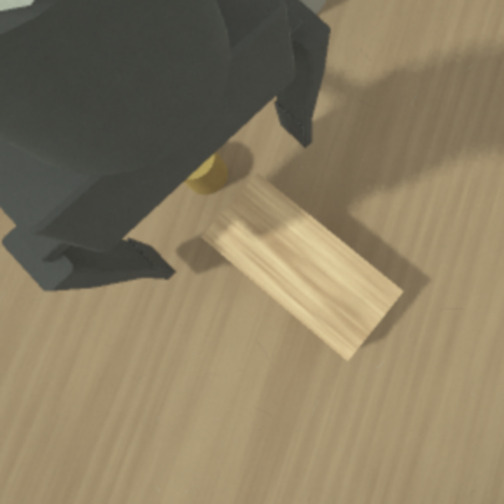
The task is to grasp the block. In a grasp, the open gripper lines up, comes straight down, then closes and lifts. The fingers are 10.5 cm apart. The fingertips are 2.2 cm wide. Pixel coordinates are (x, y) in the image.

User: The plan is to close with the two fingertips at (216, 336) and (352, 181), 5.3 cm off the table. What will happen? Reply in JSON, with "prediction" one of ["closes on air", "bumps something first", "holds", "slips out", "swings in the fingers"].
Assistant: {"prediction": "closes on air"}
